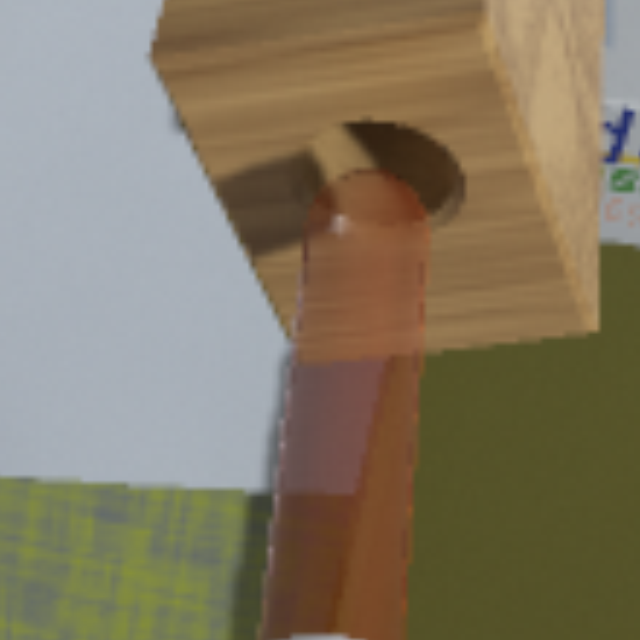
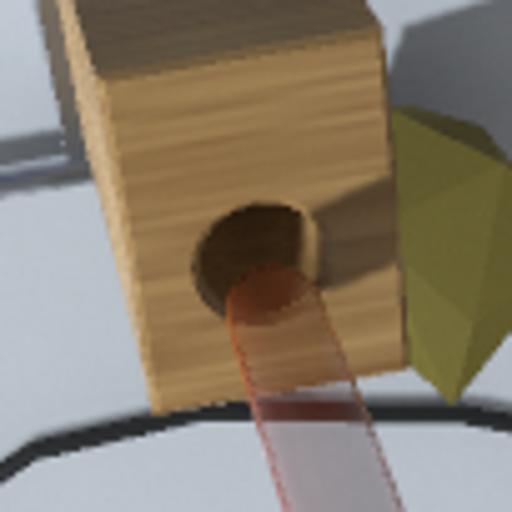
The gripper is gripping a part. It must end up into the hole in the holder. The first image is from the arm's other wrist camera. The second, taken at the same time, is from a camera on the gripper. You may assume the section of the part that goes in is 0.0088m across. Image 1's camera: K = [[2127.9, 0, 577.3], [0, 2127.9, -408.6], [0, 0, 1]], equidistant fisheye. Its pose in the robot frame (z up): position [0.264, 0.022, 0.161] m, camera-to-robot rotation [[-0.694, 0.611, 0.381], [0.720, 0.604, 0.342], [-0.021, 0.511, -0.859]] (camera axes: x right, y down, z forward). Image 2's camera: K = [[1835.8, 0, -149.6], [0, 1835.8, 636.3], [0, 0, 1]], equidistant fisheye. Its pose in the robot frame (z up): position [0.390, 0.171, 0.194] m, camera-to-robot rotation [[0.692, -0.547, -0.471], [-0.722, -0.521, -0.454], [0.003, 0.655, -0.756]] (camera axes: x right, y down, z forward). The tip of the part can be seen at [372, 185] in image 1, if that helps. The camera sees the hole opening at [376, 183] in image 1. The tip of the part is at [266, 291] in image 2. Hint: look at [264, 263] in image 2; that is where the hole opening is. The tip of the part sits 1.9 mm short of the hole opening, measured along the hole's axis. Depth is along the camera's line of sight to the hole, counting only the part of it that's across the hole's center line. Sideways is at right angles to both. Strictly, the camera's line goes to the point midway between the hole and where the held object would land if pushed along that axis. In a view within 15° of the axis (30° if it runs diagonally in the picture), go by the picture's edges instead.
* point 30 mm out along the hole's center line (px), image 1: [335, 516]
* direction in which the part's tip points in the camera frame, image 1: [0.00, -0.54, 0.84]
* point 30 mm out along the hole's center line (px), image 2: [336, 458]
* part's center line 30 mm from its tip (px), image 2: [333, 481]
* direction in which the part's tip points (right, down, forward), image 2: [0.02, -0.63, 0.78]
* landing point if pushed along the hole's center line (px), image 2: [262, 280]
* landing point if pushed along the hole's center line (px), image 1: [374, 166]
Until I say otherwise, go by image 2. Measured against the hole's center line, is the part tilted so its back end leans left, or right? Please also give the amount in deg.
0°
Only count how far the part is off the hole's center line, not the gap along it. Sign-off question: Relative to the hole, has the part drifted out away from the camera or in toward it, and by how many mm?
Out away from the camera, 1.6 mm
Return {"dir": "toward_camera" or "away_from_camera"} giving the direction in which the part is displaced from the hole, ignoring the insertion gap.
{"dir": "away_from_camera"}
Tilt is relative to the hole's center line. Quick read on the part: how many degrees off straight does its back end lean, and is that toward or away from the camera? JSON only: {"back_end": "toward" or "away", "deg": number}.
{"back_end": "toward", "deg": 2}
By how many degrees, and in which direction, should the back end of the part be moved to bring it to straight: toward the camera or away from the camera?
2°, away from the camera
